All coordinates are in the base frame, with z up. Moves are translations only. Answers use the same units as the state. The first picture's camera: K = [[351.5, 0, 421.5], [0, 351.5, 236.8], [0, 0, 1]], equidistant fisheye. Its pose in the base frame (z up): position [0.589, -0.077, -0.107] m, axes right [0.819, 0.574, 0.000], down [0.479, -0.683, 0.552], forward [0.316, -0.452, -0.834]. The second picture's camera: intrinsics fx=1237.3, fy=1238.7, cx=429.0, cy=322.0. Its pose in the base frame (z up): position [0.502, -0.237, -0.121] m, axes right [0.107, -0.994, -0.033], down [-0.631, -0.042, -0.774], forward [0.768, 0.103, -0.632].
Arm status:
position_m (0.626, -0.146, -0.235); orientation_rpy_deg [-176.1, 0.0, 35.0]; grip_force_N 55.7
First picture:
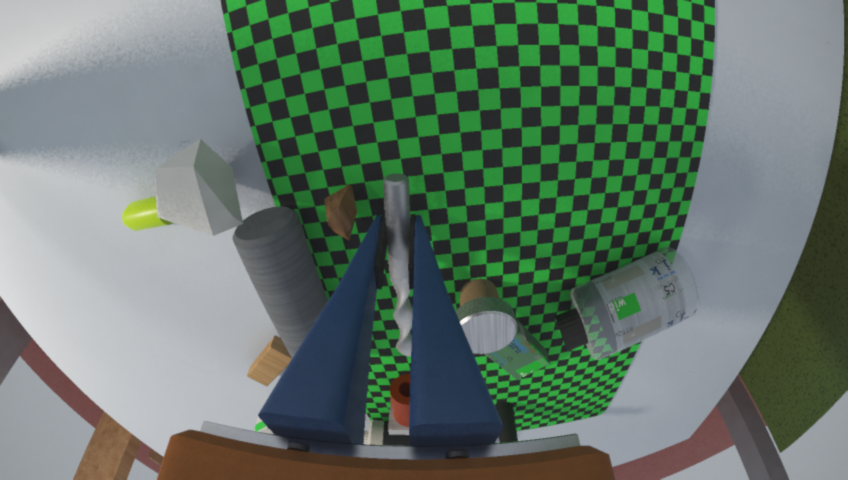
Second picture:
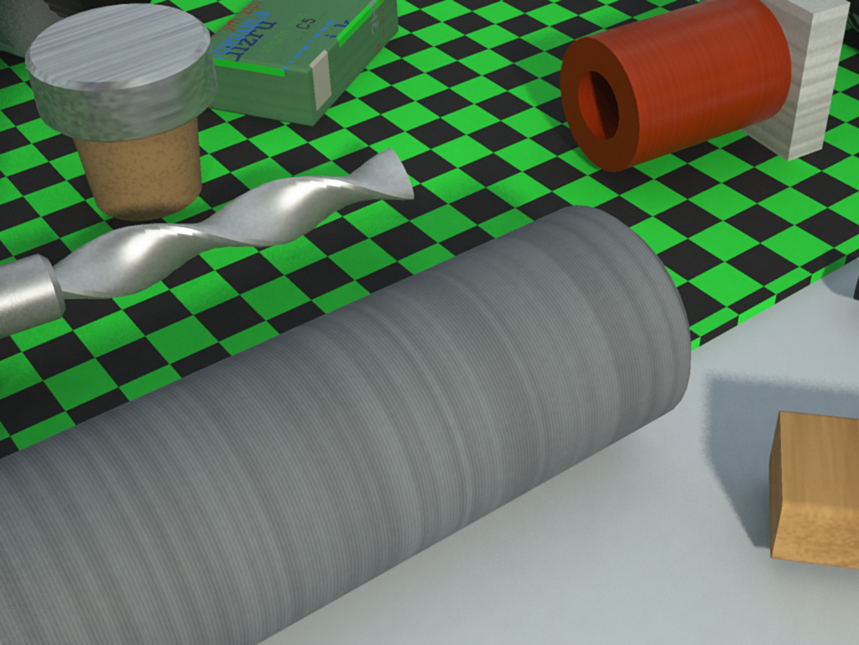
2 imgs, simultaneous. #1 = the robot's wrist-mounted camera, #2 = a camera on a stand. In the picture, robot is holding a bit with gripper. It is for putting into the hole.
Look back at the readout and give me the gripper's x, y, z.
(0.626, -0.146, -0.235)

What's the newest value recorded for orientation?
[-176.1, 0.0, 35.0]

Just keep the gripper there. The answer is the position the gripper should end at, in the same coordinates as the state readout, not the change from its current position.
(0.626, -0.146, -0.235)

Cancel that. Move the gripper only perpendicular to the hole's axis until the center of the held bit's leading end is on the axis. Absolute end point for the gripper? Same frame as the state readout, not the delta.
(0.626, -0.146, -0.235)
